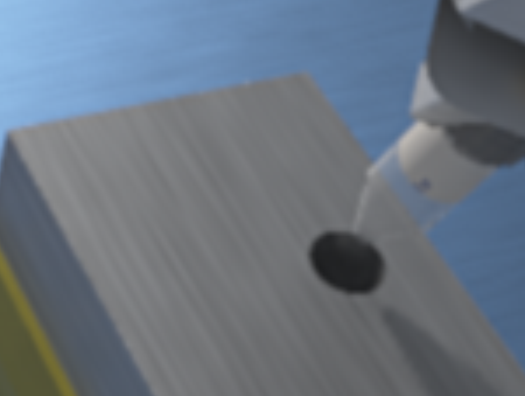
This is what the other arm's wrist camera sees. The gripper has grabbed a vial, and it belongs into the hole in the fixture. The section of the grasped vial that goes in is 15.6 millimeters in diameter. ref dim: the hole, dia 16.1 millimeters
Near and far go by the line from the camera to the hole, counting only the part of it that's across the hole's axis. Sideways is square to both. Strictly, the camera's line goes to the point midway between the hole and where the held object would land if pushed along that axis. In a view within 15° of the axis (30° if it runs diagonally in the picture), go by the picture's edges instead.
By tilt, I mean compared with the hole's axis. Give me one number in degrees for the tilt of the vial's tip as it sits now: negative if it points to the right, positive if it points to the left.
+14.4°

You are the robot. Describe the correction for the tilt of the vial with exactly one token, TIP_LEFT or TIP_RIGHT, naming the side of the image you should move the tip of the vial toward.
TIP_RIGHT

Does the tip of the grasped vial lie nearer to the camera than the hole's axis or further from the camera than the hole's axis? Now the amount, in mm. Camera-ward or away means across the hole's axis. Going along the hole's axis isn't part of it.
0 mm

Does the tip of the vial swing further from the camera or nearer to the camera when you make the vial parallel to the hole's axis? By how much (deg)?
Nearer, 1.4°

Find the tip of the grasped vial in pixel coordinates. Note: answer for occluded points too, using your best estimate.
(362, 234)

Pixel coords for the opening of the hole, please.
(347, 262)

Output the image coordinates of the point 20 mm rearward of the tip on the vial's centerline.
(419, 180)

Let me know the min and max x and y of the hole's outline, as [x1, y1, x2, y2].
[308, 230, 386, 294]

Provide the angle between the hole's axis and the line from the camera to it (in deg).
44.1°

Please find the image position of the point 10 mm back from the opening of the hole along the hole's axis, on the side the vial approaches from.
(364, 229)

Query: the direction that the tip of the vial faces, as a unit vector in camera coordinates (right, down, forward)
[-0.50, 0.53, 0.69]

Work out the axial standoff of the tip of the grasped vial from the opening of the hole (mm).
9 mm

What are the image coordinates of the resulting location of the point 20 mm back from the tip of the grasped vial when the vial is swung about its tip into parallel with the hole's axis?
(397, 164)
